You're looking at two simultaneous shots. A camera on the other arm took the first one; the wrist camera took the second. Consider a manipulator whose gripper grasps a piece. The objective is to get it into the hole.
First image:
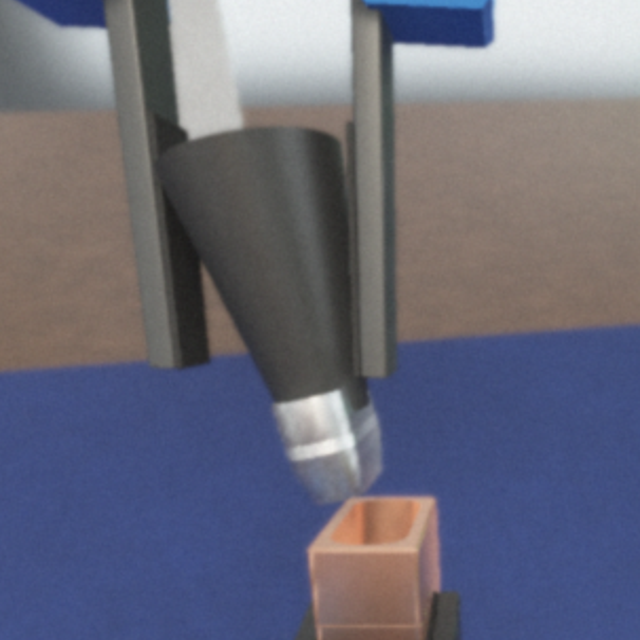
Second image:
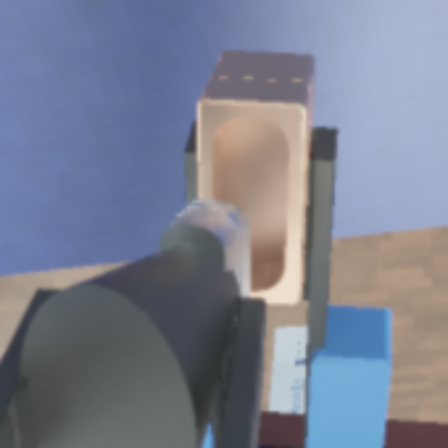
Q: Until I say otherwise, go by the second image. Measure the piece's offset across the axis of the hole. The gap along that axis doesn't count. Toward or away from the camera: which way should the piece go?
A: Toward the camera

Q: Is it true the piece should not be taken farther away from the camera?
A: Yes

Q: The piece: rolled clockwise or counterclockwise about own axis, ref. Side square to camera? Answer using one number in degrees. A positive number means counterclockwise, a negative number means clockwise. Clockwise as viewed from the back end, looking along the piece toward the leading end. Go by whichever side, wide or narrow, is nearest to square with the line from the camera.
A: 33

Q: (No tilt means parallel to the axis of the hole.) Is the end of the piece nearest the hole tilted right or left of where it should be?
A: right

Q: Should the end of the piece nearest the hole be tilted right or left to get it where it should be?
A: left

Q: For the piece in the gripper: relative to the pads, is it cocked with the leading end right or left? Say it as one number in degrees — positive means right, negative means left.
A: 15

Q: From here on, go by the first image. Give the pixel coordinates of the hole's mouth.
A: (378, 519)

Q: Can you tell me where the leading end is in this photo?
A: (350, 485)

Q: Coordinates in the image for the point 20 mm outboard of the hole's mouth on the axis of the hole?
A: (368, 368)

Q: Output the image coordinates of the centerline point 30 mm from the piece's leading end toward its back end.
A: (275, 231)

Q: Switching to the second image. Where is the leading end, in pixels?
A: (226, 269)

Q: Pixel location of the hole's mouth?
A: (250, 209)

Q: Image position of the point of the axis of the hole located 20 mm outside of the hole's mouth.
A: (232, 276)

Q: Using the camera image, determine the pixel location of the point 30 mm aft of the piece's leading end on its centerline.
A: (135, 387)

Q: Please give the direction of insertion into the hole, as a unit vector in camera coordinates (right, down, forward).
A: [0.07, -0.55, 0.83]

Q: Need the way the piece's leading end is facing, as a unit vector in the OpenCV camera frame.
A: [0.28, -0.53, 0.80]

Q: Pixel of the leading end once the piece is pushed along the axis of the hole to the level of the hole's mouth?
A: (232, 249)

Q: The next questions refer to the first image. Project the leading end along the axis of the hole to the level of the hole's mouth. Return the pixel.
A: (353, 531)
